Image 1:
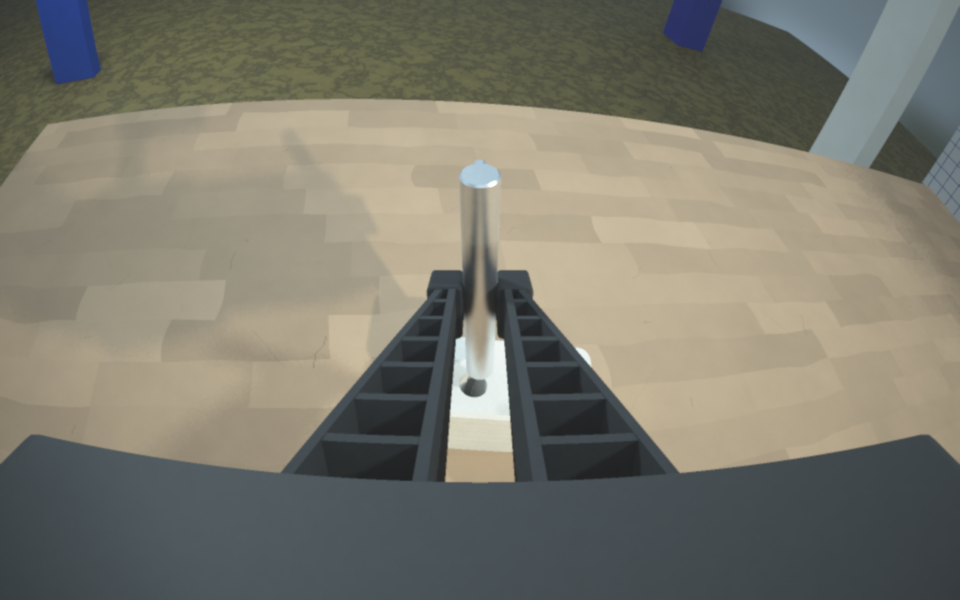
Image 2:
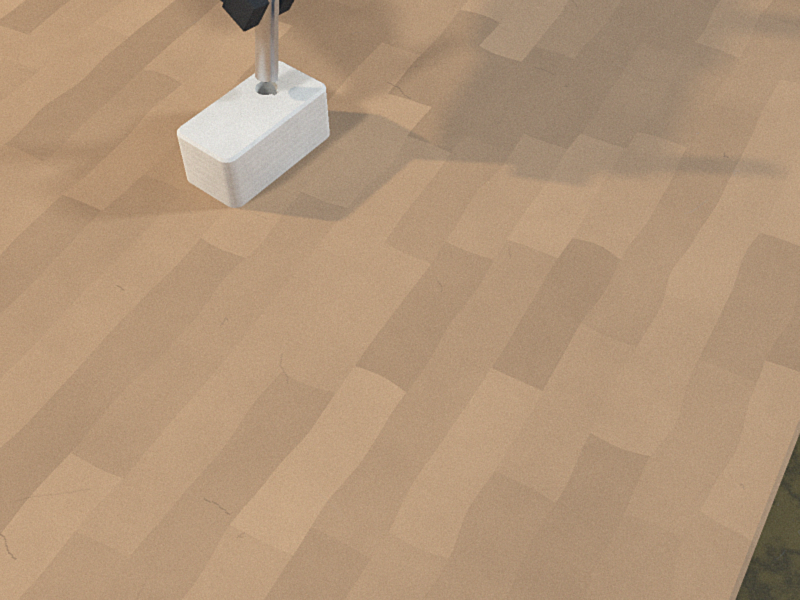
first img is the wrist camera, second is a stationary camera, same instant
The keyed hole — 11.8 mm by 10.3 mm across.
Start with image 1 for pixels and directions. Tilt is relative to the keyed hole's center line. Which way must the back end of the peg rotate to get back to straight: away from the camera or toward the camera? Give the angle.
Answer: Away from the camera, 2°

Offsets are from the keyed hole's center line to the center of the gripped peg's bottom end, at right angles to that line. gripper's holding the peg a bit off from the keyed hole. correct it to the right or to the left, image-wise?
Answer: to the left

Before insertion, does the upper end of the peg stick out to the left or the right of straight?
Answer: left

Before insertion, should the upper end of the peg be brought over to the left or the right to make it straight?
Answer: right

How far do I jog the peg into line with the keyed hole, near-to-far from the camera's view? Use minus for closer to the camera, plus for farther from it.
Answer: -2 mm

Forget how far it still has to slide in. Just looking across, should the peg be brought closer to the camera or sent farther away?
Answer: closer
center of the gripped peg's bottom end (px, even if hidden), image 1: (479, 368)
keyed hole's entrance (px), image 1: (473, 385)
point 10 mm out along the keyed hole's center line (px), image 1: (477, 370)
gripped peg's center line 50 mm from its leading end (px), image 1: (479, 266)
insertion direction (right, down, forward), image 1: [-0.16, 0.64, 0.75]
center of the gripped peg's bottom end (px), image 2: (265, 77)
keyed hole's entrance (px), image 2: (266, 87)
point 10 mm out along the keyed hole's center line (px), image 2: (263, 70)
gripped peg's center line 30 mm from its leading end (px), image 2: (265, 15)
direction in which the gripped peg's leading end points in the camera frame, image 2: [-0.09, 0.73, 0.68]
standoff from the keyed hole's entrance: 8 mm
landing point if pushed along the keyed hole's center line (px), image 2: (267, 90)
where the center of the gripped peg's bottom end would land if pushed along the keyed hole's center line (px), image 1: (476, 380)
